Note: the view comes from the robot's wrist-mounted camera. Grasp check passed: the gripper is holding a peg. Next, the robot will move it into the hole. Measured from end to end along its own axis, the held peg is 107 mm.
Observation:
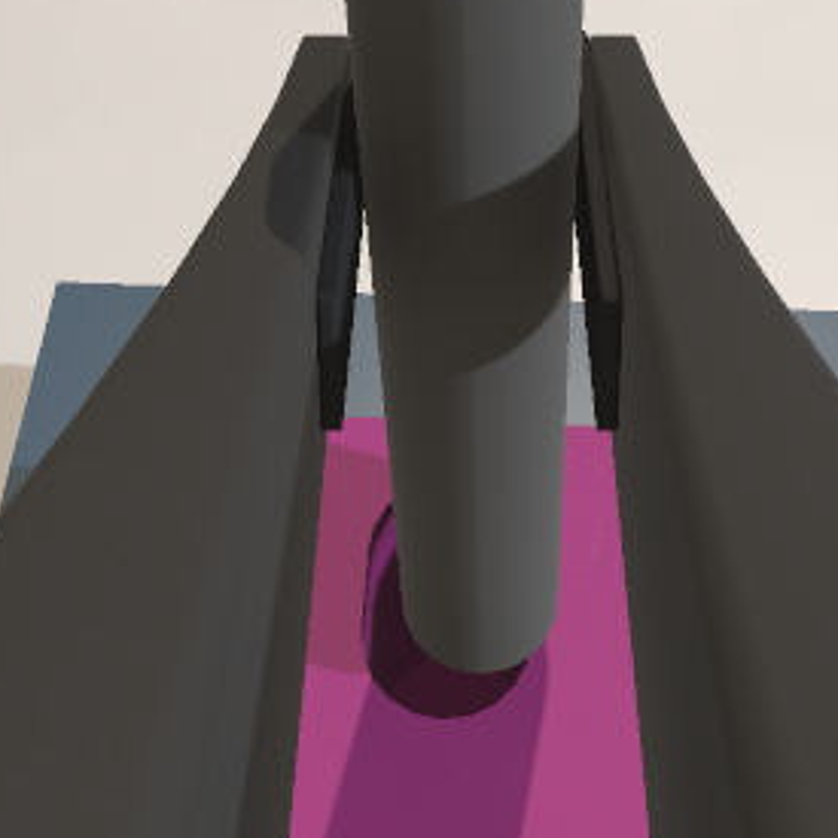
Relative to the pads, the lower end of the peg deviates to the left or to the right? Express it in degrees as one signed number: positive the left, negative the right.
-1

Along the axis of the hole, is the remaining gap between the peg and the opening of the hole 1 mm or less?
No

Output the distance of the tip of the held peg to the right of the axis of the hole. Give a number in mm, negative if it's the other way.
3.0

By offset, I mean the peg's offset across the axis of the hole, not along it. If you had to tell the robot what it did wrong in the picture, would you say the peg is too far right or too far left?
I'd say it's too far right.

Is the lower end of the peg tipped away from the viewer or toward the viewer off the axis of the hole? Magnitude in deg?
0°

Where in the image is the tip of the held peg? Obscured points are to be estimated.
(479, 554)

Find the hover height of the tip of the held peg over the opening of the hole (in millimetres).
8.4

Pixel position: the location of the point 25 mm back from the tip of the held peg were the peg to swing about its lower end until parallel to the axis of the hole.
(481, 416)

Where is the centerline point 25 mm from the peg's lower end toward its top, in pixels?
(476, 416)

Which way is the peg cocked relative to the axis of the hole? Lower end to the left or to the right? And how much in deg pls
1° right

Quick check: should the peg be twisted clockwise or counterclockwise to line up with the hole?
clockwise

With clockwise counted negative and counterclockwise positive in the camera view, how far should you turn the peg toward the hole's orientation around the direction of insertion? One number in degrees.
-3°

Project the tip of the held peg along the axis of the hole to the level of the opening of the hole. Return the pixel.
(479, 594)

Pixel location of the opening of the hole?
(448, 592)
